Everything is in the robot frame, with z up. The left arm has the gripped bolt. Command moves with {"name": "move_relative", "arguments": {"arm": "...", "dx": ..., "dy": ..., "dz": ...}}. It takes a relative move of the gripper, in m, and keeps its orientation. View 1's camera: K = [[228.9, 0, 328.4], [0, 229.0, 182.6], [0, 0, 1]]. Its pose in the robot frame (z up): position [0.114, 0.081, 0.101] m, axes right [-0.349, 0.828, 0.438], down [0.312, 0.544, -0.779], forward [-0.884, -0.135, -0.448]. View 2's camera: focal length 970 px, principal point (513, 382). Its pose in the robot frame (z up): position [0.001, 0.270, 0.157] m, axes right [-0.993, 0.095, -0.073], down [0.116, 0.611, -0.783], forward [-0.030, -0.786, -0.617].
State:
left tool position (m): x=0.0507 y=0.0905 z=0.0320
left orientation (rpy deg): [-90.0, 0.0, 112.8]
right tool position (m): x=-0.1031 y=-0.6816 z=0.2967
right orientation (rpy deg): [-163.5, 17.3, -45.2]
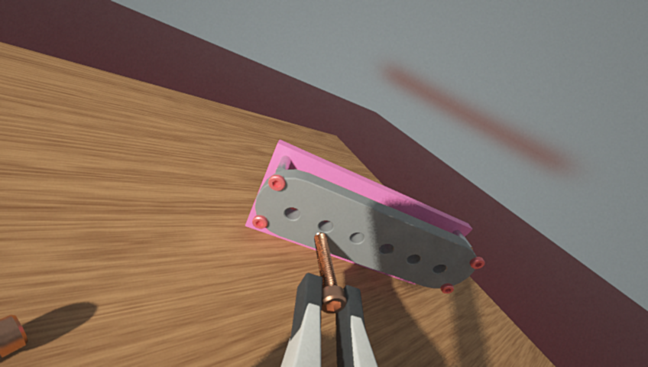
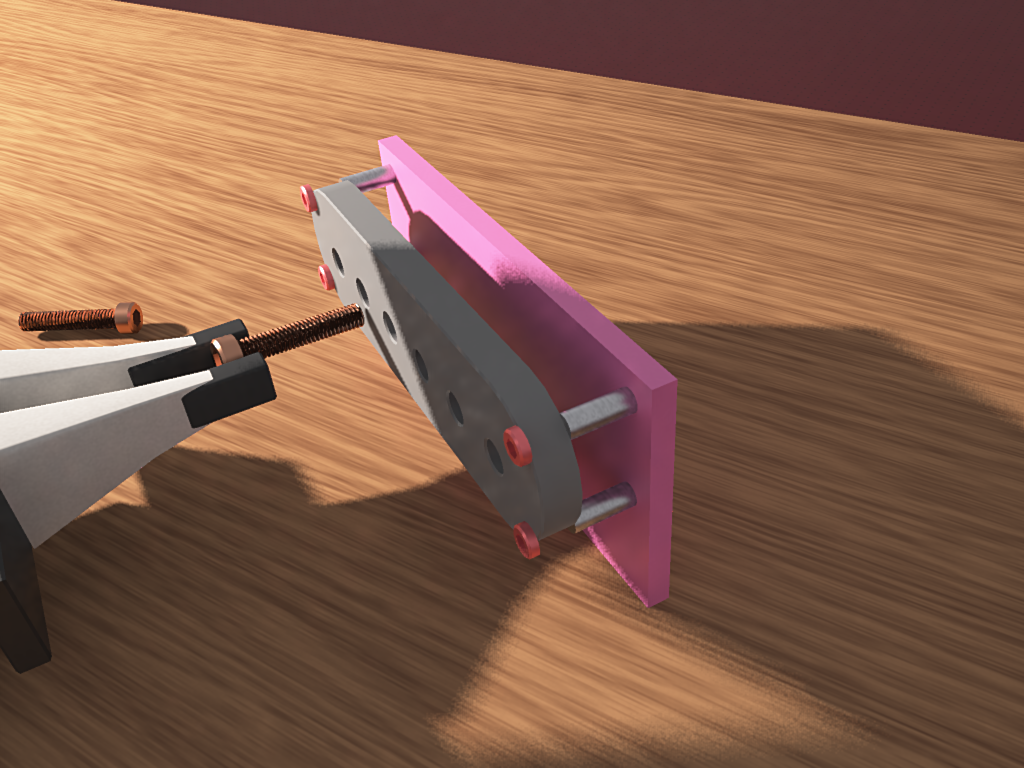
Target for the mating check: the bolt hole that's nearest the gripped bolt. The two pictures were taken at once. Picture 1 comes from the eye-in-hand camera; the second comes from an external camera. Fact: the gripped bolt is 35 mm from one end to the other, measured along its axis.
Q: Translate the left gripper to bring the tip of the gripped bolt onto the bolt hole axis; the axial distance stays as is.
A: {"name": "move_relative", "arguments": {"arm": "left", "dx": -0.0001, "dy": 0.0003, "dz": 0.0054}}

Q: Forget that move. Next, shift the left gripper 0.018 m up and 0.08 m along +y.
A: {"name": "move_relative", "arguments": {"arm": "left", "dx": 0.0000, "dy": 0.0800, "dz": 0.0180}}
